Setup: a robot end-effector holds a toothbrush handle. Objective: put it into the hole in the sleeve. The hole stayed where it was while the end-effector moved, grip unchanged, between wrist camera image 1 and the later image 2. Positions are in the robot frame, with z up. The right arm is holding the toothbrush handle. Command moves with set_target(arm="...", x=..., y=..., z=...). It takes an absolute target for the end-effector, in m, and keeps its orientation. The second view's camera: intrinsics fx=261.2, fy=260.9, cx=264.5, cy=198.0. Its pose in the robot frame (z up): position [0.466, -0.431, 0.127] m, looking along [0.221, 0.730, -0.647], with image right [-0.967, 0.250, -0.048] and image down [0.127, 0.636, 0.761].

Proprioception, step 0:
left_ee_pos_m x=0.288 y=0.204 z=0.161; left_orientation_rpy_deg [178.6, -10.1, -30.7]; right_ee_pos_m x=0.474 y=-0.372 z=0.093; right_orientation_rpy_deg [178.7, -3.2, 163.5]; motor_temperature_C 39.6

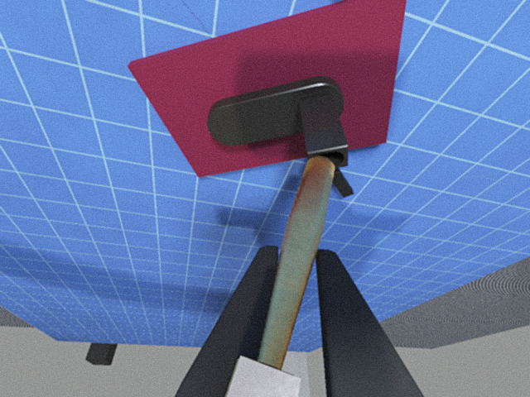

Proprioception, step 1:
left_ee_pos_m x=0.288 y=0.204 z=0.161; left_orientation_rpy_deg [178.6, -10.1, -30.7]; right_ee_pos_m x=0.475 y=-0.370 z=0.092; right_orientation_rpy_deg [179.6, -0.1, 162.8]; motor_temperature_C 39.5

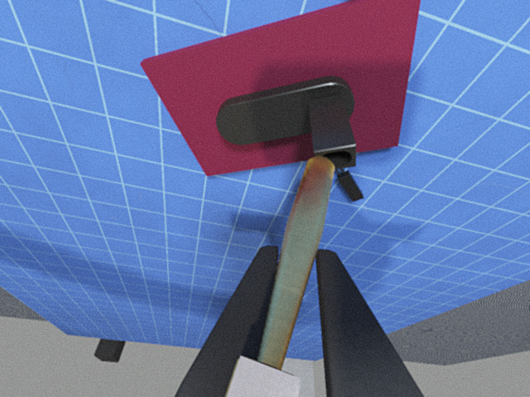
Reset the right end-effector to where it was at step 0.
set_target(arm="right", x=0.474, y=-0.372, z=0.093)
